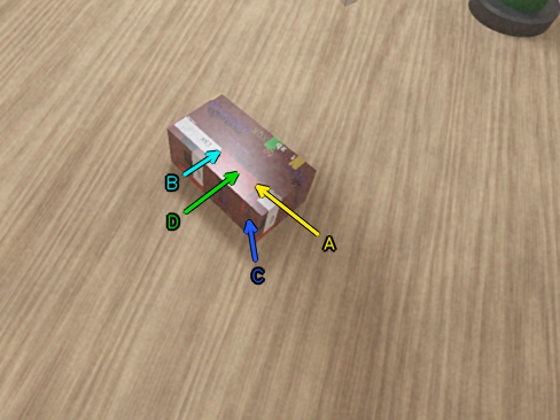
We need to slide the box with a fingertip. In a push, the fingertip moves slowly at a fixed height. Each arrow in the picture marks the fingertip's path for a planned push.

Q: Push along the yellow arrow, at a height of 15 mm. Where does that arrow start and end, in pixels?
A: From (317, 234) to (257, 186)

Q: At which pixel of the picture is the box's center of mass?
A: (237, 165)

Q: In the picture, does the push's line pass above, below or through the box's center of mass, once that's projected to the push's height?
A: Through it

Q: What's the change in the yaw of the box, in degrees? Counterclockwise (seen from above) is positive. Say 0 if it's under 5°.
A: 0
